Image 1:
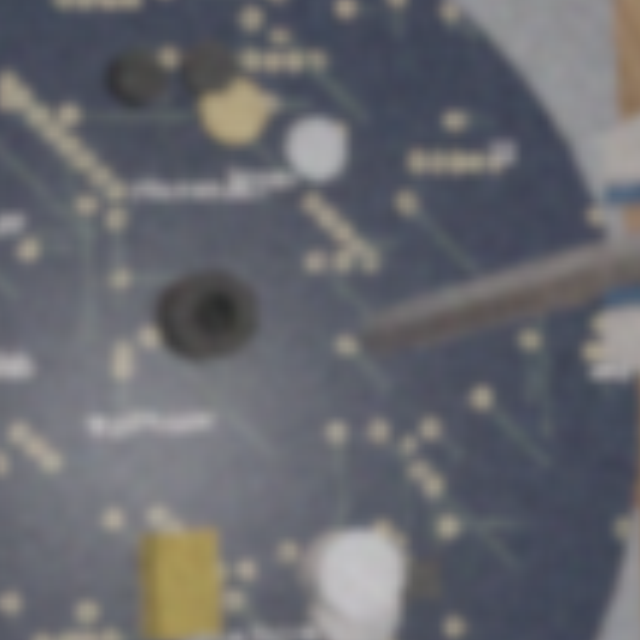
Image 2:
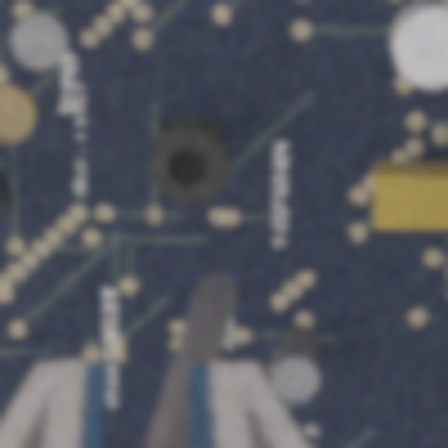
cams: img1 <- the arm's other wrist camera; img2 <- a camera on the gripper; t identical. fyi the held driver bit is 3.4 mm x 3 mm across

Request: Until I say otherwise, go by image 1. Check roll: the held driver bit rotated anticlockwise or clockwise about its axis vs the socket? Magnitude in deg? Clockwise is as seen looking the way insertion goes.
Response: Hard to tell from this view: probably between 12 degrees clockwise and 18 degrees anticlockwise. A closer look or another angle would help.
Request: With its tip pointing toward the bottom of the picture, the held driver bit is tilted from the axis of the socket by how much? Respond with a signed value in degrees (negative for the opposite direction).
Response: 3
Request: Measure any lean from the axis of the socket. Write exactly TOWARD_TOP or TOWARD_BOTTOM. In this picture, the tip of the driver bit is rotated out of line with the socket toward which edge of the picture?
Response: TOWARD_BOTTOM
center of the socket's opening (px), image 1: [216, 313]
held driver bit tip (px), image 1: [377, 335]
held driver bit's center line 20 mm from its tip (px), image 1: [505, 298]
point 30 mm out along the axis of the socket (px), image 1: [356, 285]
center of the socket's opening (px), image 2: [188, 167]
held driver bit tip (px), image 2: [217, 291]
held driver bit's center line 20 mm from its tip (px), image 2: [190, 382]
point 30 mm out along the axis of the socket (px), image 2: [170, 276]
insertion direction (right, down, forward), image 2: [0.05, -0.38, 0.92]
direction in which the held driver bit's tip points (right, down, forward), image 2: [0.11, -0.35, 0.93]
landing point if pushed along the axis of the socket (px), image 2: [228, 167]
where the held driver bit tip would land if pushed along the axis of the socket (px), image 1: [219, 359]
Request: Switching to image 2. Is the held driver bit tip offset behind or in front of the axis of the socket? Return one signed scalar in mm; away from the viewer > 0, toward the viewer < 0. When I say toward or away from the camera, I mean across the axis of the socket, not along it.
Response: -0.5
